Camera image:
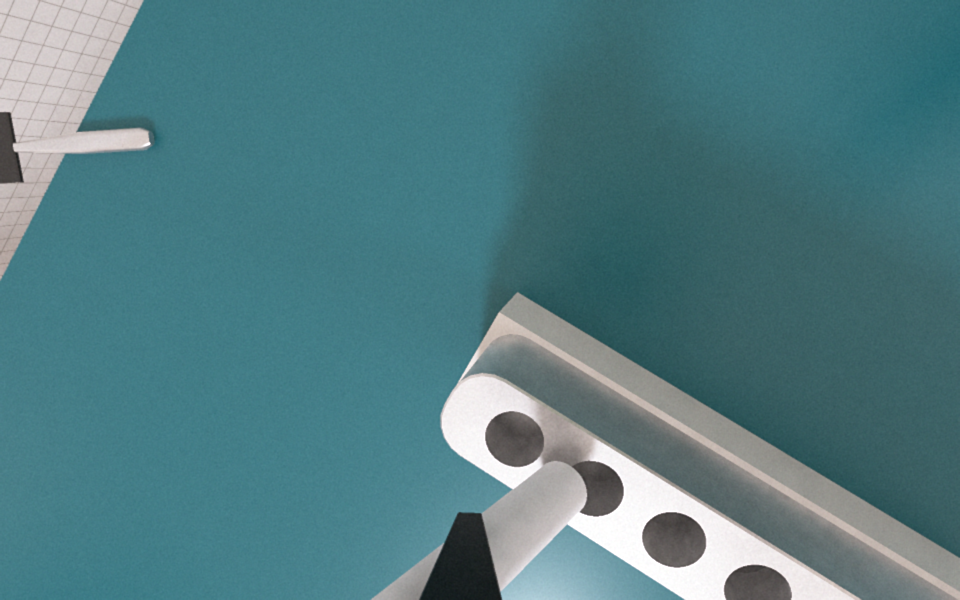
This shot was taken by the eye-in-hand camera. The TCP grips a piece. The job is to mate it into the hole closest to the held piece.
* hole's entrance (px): (592, 489)
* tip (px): (561, 488)
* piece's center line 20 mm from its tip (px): (521, 523)
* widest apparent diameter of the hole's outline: 63 px
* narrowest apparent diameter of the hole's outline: 55 px
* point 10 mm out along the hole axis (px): (590, 509)
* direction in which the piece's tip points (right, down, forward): [0.56, -0.14, 0.82]
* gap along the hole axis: 5.7 mm
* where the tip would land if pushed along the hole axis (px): (563, 477)
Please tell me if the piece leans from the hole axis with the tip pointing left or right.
right
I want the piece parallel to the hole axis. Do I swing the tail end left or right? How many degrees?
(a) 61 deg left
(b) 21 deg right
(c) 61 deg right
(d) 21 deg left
b
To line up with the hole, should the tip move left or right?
right
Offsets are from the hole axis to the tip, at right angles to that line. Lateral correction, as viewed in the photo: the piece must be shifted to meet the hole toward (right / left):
Right
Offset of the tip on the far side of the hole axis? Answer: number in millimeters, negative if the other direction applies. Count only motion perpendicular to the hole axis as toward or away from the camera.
-1.6
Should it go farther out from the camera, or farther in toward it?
Farther out from the camera, 1.6 mm.
